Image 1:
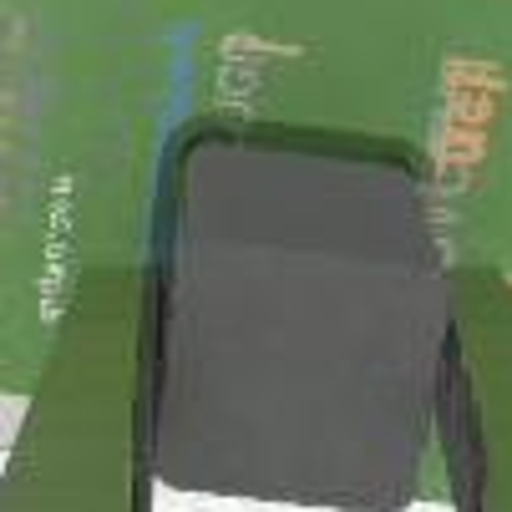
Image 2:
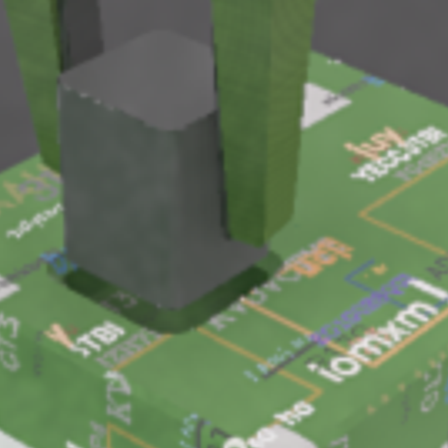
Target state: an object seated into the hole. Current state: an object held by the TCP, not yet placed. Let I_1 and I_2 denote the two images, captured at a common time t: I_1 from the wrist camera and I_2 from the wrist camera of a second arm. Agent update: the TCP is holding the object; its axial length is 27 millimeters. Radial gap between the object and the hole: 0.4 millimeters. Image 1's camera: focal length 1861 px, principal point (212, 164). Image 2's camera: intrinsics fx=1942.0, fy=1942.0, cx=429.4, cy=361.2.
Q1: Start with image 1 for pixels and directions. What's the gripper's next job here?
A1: It's lined up and straight, so guide it straight in.

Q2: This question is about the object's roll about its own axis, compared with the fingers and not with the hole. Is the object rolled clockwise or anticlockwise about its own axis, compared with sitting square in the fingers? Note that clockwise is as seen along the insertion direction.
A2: Clockwise
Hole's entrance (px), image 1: (286, 259)
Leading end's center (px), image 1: (287, 263)
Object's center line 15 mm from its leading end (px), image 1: (293, 325)
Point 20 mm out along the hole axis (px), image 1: (296, 342)
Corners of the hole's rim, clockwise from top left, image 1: (185, 131), (422, 162), (383, 381), (155, 352)
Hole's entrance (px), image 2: (166, 266)
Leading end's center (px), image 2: (167, 253)
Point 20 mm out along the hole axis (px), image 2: (165, 138)
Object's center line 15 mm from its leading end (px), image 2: (166, 157)
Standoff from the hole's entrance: 2.0 mm
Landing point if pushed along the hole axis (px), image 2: (167, 265)
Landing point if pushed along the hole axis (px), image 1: (287, 256)
